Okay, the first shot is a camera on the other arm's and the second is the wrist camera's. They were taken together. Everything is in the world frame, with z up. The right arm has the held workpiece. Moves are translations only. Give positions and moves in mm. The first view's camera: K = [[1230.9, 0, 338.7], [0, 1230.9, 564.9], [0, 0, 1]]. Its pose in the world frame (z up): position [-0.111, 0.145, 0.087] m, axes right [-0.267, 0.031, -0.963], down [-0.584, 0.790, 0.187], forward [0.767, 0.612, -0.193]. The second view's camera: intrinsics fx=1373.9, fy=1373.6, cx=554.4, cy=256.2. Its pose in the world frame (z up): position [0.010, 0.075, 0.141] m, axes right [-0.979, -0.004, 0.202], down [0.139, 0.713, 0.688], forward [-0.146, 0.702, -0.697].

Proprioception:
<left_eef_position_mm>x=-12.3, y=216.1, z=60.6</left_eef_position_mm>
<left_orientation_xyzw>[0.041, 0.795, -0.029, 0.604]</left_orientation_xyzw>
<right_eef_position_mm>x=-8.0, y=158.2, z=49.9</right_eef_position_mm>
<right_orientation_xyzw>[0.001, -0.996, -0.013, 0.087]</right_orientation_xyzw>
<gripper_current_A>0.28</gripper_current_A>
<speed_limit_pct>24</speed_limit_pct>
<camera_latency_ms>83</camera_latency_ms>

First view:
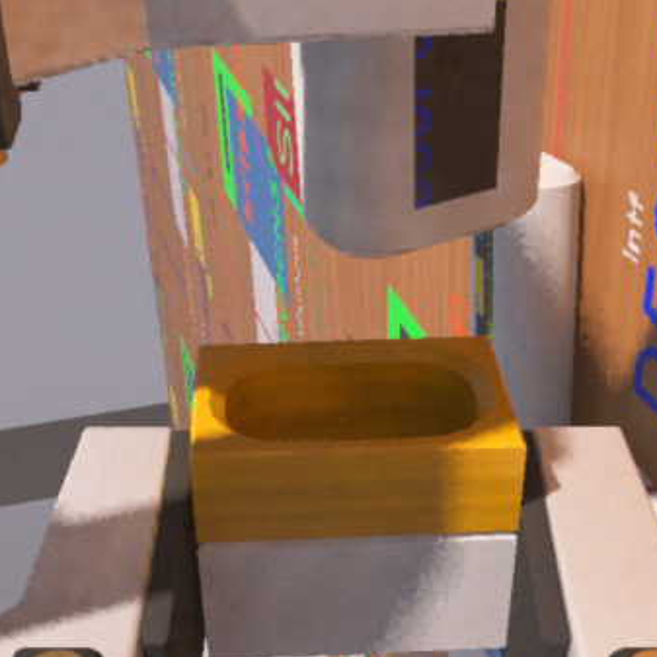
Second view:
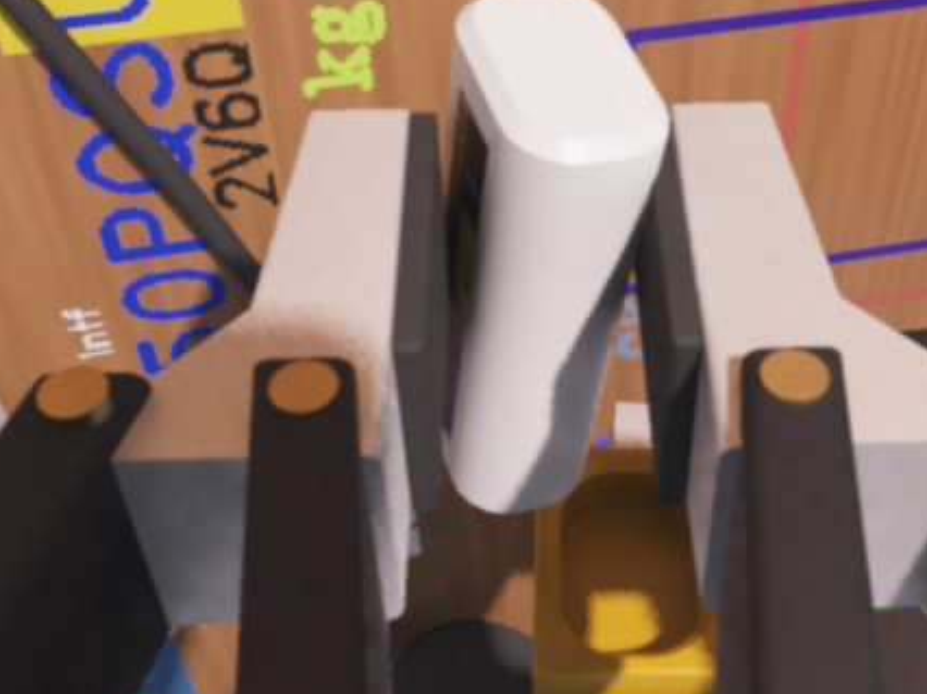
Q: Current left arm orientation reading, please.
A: [0.041, 0.795, -0.029, 0.604]
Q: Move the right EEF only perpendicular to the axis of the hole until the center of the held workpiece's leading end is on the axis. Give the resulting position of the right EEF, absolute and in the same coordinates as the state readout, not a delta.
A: x=-20.2, y=157.9, z=60.3
